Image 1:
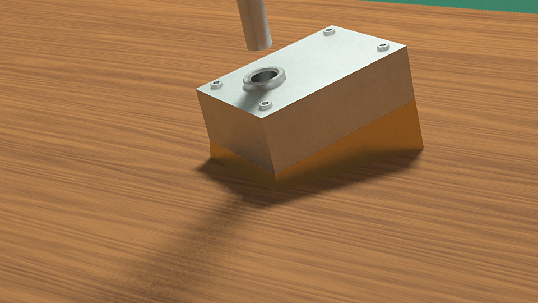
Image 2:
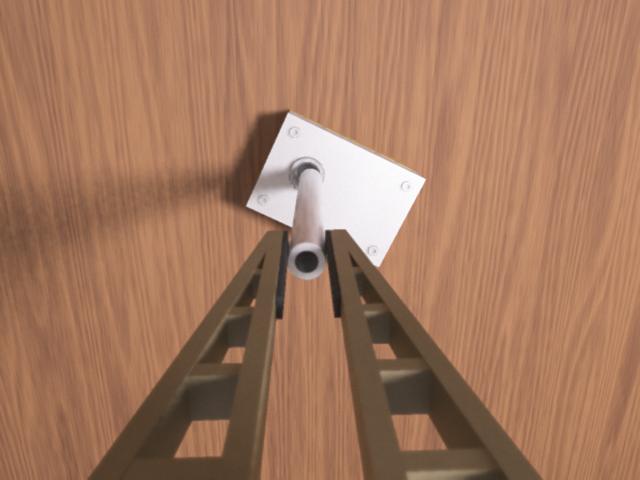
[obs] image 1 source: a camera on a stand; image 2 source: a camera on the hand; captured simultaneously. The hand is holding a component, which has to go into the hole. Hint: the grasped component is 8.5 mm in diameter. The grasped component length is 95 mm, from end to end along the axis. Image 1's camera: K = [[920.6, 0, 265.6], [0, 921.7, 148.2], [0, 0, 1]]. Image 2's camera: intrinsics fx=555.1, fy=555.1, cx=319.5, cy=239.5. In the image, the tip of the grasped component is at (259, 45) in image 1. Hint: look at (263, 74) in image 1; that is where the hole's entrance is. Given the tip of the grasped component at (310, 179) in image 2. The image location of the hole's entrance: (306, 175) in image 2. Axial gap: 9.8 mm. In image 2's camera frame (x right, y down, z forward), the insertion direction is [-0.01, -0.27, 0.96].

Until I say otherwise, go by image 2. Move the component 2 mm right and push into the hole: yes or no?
No. That move goes the wrong way. Shift the component 2 mm left. Then slide it straight in.
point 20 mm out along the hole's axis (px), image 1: (250, 18)
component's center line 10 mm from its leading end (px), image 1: (253, 17)
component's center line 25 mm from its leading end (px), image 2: (309, 193)
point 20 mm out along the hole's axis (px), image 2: (305, 184)
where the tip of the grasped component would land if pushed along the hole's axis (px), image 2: (310, 175)
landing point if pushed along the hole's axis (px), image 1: (265, 72)
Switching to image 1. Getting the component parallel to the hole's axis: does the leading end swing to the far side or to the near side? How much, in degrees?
1° to the near side
